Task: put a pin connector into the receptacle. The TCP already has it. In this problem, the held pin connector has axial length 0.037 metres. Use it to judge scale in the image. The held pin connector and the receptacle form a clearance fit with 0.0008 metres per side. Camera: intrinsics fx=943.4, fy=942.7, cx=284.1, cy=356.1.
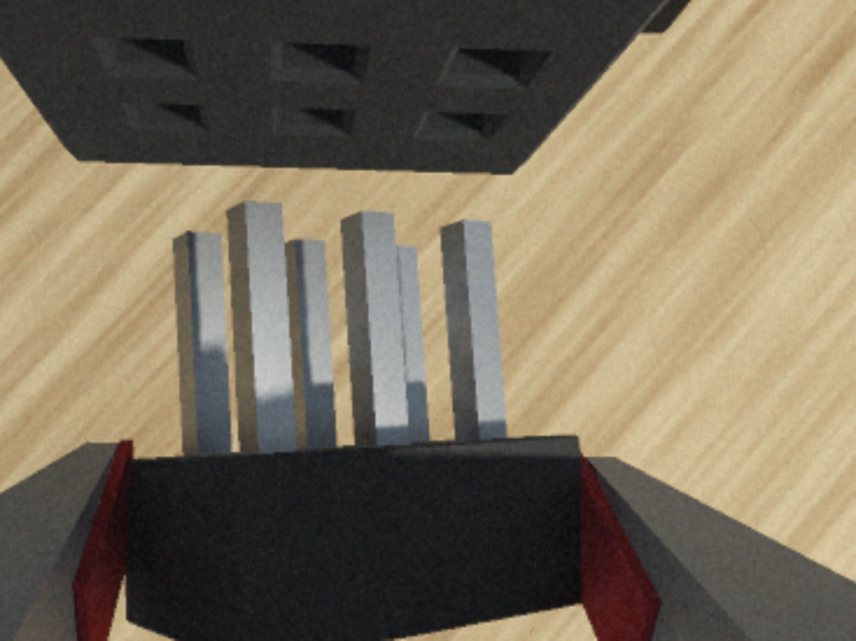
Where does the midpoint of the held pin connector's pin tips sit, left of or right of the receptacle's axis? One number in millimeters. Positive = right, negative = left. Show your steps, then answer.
Leading end at [332, 230], receptacle at [315, 96]
Gap along the axis ≈ 5.1 mm
Pushed straight in, it lands at [333, 179]
Its miss has a component of 19.2 px right
Scale that way ≈ 11.38 px/mm
Offset = 19.2 / 11.38 = 1.7 mm
Answer: 1.7
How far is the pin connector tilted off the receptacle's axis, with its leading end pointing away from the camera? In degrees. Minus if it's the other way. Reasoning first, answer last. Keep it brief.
If it were straight, the pin connector would be seen about 77° from end-on
It's seen about 78° from end-on
Its rear end leans 78 - 77 = 1° away from the camera, so its leading end points towards the camera
Answer: -1
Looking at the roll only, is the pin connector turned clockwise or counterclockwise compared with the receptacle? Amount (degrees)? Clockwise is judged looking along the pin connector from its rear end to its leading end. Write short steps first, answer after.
Across its leading end, its midline runs from [206, 221] to [440, 238]
Matched to the receptacle, that would run from [193, 237] to [470, 222]
So it's rolled about 29° clockwise
Answer: Clockwise, 29 degrees
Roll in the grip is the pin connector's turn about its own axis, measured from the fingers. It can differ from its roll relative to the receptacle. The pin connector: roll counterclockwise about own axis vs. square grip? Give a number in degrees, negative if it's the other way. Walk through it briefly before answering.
Across its leading end, its midline runs from [206, 221] to [440, 238]
Square in the fingers, that would run from [193, 237] to [470, 222]
So it's rolled about 29° clockwise
Answer: -29
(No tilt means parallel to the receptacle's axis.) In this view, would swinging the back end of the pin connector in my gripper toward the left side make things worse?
No
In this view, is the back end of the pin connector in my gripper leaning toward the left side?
No
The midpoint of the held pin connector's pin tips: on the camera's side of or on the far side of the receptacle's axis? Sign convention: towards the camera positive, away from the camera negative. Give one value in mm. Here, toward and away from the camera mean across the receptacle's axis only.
-22.6
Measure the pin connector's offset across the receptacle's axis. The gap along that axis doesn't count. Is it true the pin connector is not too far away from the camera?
No
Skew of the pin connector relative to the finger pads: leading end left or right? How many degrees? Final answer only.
Left, 5 degrees
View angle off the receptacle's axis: 69 degrees
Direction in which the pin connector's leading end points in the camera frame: [-0.06, -0.99, 0.09]
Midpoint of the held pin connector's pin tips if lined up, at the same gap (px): [314, 161]
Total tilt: 5 degrees
